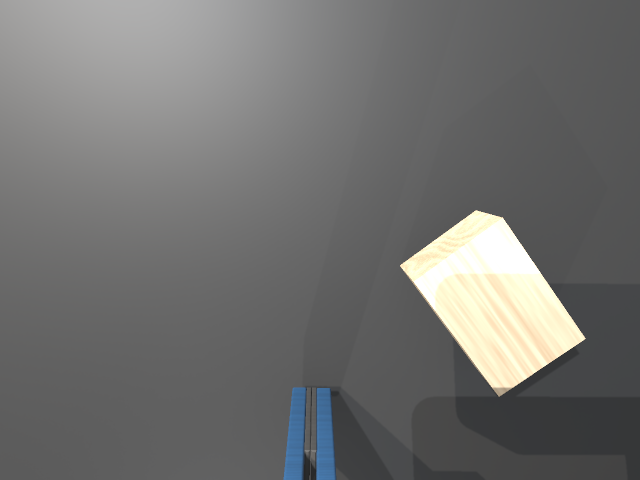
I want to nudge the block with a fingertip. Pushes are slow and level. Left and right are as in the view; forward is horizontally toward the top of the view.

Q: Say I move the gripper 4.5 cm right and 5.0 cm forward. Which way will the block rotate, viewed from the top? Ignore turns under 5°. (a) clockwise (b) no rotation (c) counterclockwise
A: a

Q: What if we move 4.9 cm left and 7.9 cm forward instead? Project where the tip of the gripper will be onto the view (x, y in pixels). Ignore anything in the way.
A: (122, 139)

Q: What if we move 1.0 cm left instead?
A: (277, 413)
